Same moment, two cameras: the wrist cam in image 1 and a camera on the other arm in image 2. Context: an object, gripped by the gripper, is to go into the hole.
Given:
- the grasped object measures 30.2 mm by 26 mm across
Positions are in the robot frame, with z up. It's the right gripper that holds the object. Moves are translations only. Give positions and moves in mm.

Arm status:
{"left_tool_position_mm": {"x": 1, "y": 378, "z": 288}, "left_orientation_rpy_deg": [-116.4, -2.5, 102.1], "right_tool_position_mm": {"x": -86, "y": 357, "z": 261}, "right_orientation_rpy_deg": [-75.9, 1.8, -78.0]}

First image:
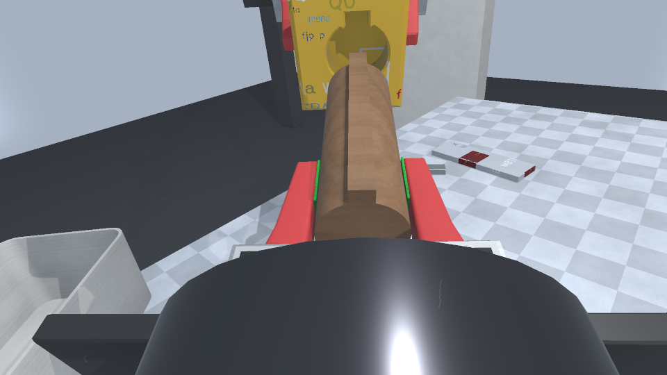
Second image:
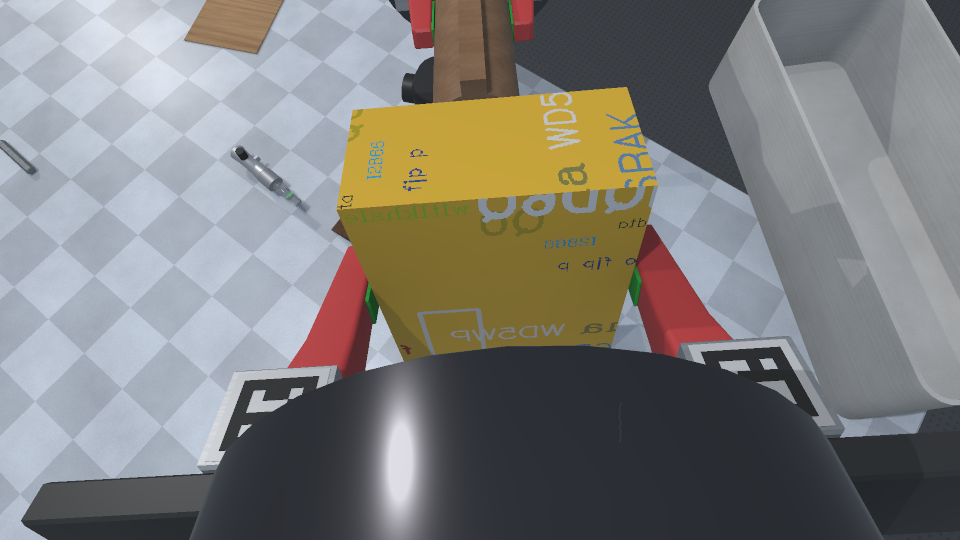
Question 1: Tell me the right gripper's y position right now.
357 mm
